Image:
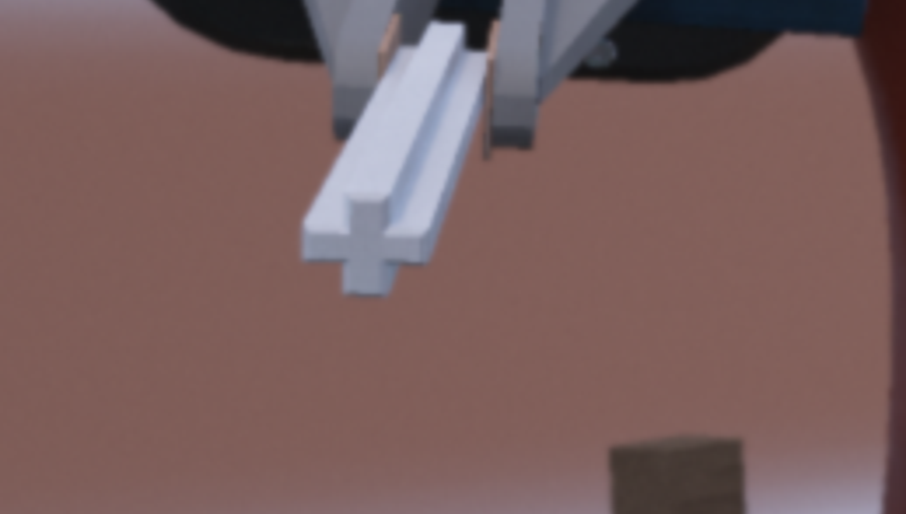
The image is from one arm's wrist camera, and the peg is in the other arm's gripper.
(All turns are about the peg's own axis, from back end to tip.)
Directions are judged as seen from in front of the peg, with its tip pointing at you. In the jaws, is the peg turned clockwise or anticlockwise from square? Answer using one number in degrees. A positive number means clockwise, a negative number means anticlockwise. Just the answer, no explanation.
0.0
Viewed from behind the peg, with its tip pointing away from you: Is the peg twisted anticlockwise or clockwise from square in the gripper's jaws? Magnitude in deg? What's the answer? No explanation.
0.0°
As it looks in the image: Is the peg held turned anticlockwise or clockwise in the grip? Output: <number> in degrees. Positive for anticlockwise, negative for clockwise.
0.0
